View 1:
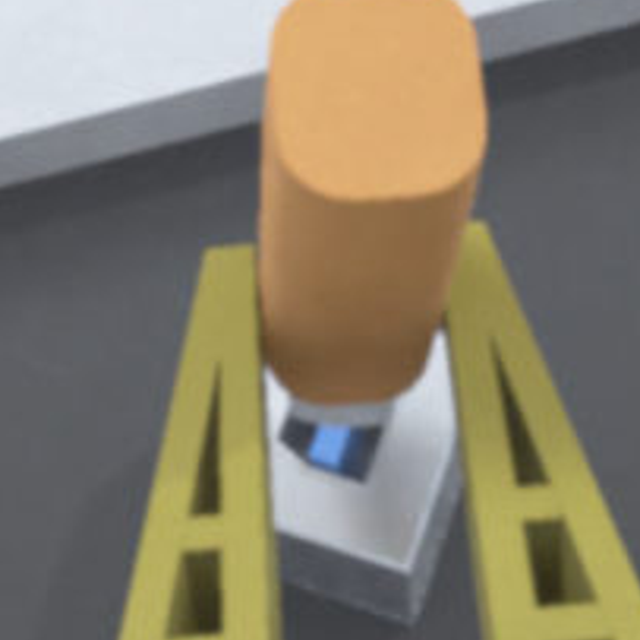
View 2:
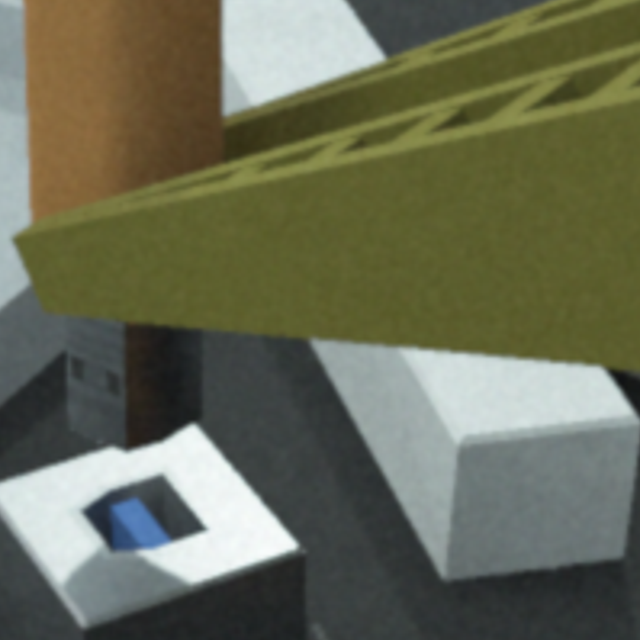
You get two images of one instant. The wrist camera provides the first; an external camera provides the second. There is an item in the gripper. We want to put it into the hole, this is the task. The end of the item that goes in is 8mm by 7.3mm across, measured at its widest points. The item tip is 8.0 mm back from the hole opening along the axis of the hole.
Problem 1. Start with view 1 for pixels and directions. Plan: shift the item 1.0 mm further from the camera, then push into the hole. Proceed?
Not yet. That move goes the wrong way. Tilt the item's rear end 6° to the left, pivoting on its tip. Turn it 24° clockwise, as seen from its rear end. Move the item 1.0 mm nearer to the camera. Then guide it straight in.
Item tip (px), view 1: (335,376)
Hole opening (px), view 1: (335,420)
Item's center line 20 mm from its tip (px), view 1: (350,269)
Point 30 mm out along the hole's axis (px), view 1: (315,288)
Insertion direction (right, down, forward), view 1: [0.12, 0.28, 0.95]
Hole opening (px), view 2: (141,516)
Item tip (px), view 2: (129,423)
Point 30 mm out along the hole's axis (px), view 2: (122,177)
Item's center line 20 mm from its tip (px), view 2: (125,182)
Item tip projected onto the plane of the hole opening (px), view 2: (134,509)
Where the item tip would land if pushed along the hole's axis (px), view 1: (339,407)
